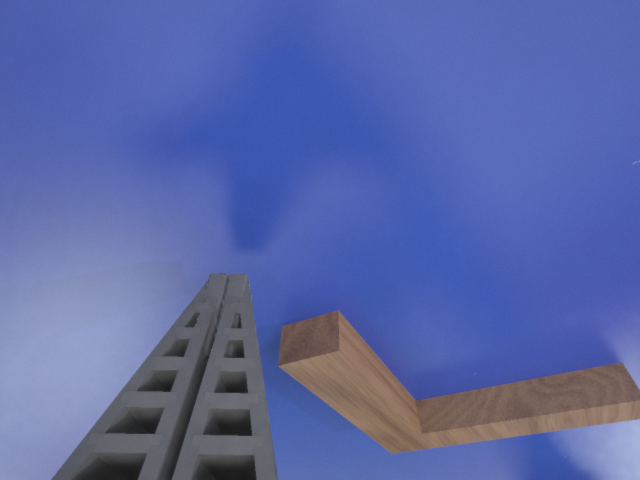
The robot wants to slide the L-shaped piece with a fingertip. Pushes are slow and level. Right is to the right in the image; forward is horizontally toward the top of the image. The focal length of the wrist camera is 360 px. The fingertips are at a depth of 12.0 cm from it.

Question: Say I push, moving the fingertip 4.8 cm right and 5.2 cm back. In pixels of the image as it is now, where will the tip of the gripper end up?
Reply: (363, 365)

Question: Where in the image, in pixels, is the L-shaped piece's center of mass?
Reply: (438, 402)

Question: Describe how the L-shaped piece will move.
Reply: It slides along with almost no turn.

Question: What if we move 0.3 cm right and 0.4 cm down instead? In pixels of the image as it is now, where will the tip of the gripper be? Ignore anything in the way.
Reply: (244, 282)

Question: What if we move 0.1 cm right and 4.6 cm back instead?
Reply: (252, 358)
